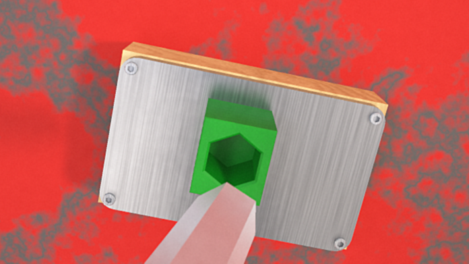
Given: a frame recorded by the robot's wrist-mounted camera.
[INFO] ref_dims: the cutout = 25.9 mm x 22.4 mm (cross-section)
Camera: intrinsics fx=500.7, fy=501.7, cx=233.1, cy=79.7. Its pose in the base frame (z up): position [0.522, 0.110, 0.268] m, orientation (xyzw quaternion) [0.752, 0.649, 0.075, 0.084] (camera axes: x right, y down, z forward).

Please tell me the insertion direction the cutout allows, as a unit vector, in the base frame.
[0.00, 0.00, -1.00]
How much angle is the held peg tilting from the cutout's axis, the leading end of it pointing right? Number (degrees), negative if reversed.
12
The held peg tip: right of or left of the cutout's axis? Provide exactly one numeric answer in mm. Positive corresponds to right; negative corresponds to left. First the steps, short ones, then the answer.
Leading end at (226, 215), cutout at (232, 162)
Gap along the axis ≈ 44.6 mm
Pushed straight in, it lands at (227, 165)
Its miss has a component of 5.2 px left
Scale that way ≈ 2.3 px/mm
Offset = 5.2 / 2.3 = 2.3 mm
=> -2.3
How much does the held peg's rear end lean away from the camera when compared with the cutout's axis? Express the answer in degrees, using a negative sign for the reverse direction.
-6
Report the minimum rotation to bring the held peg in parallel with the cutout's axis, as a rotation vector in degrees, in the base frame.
[-11, 8, 0]
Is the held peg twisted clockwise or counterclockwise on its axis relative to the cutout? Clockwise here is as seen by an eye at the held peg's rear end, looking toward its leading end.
counterclockwise
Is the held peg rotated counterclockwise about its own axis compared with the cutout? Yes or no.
yes
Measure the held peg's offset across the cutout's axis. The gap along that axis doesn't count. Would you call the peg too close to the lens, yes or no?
No
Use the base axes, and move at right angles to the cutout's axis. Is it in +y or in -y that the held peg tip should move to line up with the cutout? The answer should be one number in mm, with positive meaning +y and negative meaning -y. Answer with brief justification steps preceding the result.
Move right ≈ 2.3 mm, along [0.16, 0.99, 0.00]
Move away from the camera ≈ -1.1 mm, along [0.99, -0.16, 0.00]
y: 2.3 × 0.99 + -1.1 × -0.16 = 2.5 mm
=> 2.5
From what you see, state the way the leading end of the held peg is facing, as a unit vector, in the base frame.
[0.14, 0.19, -0.97]
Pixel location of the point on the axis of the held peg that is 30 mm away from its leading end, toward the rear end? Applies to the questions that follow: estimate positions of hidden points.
(204, 253)
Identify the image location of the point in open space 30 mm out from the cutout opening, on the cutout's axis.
(232, 193)
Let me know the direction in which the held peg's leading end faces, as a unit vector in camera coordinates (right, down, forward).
[0.20, -0.11, 0.97]
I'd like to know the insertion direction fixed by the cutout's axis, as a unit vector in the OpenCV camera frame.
[0.00, -0.22, 0.97]
